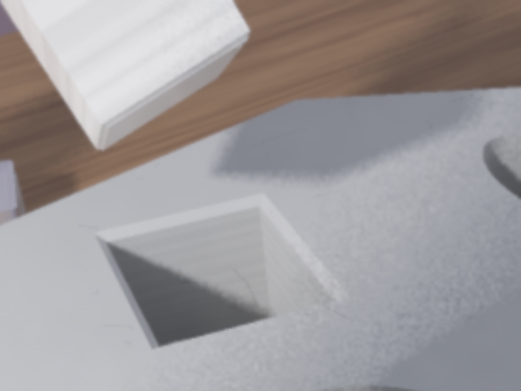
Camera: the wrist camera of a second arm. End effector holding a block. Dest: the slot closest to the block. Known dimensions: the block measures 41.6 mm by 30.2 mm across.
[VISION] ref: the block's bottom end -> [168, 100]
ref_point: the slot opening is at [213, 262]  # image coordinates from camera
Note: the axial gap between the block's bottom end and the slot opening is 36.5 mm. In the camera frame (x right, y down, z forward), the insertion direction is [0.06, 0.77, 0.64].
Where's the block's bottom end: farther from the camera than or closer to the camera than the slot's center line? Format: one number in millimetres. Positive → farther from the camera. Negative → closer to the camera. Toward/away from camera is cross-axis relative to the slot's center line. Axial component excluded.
-1.8
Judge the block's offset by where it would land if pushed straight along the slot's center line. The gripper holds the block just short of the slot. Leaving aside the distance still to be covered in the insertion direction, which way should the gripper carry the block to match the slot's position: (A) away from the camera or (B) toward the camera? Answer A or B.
A
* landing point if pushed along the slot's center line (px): [195, 269]
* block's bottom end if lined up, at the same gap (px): [189, 94]
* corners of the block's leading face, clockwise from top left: [109, 127], [247, 40], [217, 77], [103, 149]
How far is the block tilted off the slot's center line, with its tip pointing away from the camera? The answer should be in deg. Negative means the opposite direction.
-25
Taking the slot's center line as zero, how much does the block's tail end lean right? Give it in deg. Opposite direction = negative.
-25
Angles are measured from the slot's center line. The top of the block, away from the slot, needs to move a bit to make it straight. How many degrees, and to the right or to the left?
25° to the right
